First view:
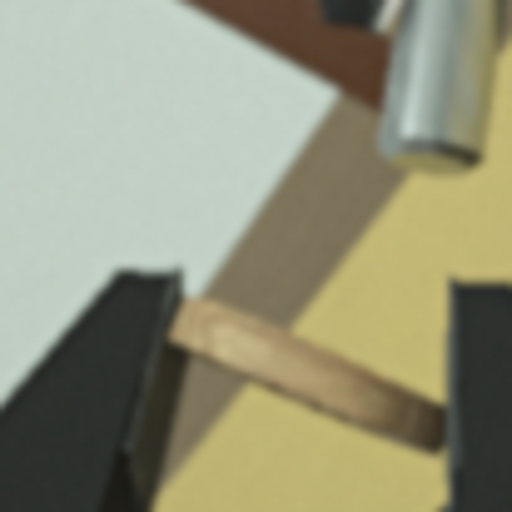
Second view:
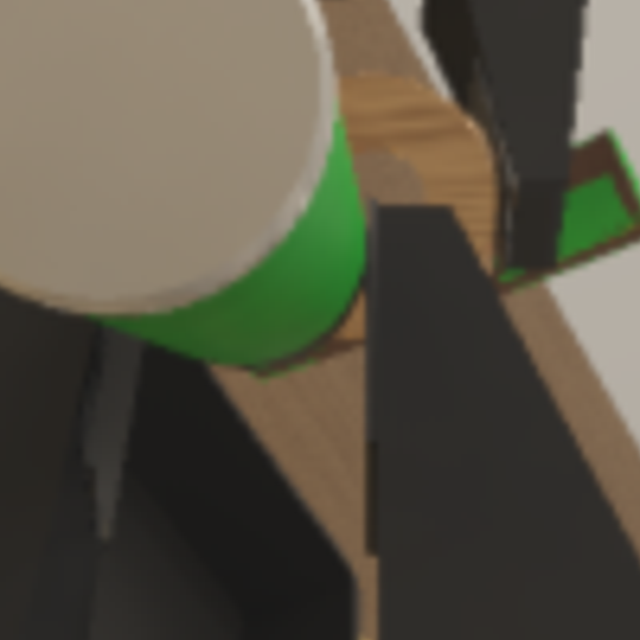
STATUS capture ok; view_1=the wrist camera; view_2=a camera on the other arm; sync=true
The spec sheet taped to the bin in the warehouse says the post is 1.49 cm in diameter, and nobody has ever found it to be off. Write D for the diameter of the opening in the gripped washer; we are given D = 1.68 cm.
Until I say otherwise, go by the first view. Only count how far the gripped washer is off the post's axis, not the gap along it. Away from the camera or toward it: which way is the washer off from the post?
toward

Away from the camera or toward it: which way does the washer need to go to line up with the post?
away

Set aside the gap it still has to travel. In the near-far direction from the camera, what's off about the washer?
It's too near the camera.

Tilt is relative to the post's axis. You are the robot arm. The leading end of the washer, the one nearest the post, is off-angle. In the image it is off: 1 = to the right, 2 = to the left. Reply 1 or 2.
1

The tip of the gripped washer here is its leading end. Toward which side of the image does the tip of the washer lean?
Right

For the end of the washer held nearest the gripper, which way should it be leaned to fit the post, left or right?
right

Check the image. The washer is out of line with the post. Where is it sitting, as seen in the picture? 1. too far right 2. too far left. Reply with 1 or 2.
2

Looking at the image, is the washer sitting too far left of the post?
Yes

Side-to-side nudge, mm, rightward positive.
9.9 mm
